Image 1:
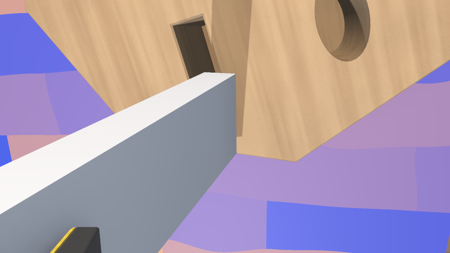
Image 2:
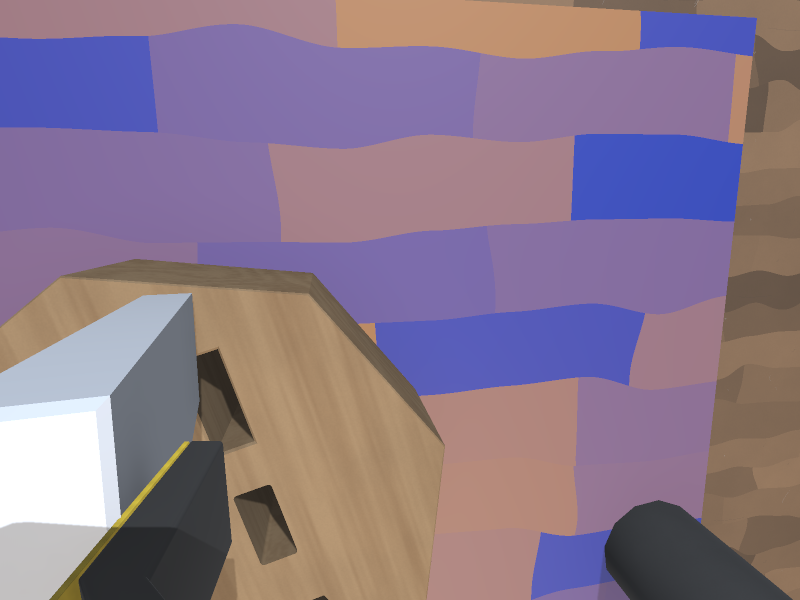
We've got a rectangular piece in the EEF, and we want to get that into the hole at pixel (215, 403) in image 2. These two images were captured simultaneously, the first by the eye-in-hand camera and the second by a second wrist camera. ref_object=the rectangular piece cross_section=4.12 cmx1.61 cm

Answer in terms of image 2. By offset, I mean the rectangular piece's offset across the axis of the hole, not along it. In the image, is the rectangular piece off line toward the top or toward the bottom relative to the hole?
Toward the top

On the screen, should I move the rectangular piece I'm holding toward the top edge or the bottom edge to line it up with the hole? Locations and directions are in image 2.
bottom

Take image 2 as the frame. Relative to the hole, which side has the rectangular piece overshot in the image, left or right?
Left

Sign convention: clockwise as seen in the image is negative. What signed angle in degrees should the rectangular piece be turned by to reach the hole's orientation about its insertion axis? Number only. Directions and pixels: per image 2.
17

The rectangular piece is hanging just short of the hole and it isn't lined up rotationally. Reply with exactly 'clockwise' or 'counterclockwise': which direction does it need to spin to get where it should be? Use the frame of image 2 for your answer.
counterclockwise

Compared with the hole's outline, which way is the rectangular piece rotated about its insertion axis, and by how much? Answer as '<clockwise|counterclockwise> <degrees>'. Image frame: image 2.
clockwise 17

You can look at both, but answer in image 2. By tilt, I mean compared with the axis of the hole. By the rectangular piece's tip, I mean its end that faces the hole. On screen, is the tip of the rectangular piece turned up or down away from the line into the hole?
down

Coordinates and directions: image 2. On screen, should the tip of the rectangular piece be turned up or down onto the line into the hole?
up

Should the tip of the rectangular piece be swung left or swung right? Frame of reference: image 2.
It should be swung right.

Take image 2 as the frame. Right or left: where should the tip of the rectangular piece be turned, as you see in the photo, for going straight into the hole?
right
